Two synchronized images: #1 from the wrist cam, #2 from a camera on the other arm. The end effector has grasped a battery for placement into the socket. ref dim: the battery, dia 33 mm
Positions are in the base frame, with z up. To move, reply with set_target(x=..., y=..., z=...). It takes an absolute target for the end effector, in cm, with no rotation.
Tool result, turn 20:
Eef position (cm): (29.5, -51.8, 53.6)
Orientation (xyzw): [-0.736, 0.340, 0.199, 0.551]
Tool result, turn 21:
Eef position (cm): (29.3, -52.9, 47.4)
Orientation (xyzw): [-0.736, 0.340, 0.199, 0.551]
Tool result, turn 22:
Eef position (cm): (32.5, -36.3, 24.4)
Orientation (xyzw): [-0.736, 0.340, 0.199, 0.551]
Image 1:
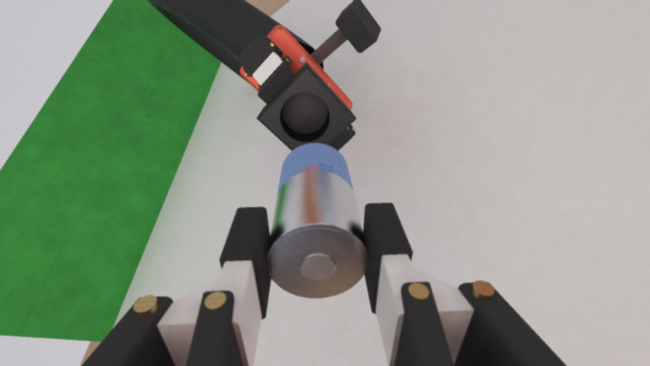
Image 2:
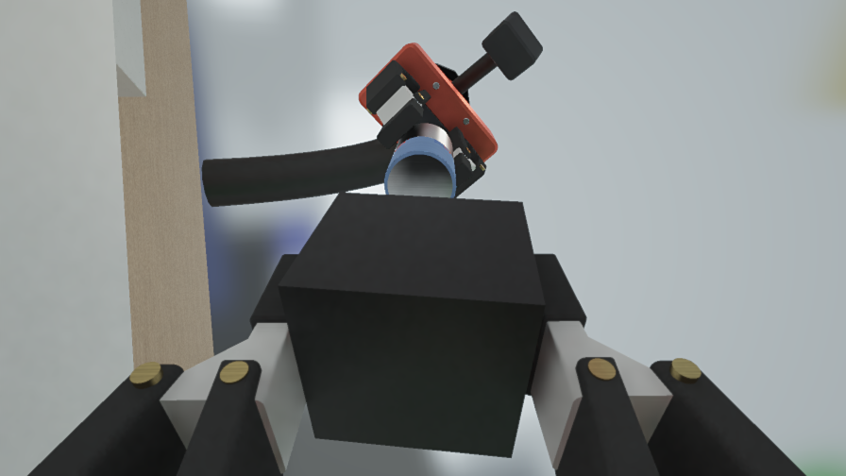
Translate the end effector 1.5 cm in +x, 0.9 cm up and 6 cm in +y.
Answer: set_target(x=34.0, y=-30.3, z=25.3)
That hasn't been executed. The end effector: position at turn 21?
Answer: (29.3, -52.9, 47.4)
